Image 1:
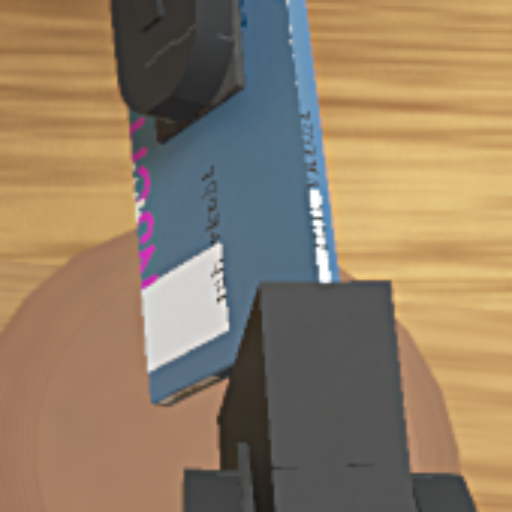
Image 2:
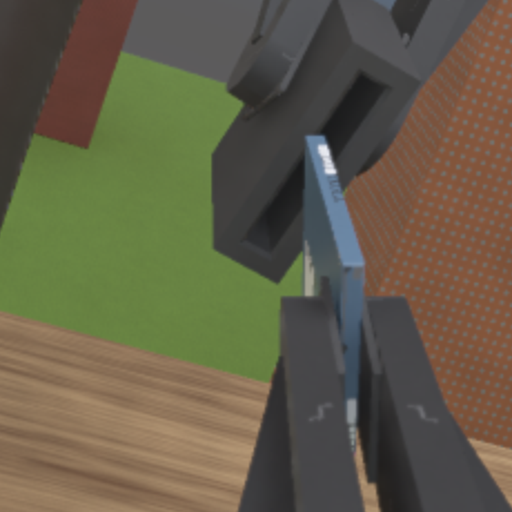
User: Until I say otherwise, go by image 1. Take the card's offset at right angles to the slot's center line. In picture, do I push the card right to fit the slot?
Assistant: Yes

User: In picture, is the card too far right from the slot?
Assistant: No

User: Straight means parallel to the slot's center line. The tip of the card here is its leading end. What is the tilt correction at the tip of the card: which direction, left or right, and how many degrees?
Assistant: Left, 2°

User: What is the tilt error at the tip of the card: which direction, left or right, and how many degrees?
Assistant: Right, 2°

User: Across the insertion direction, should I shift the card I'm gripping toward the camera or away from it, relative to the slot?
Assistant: I should shift it toward the camera.

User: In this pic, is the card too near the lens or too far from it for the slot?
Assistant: Too far
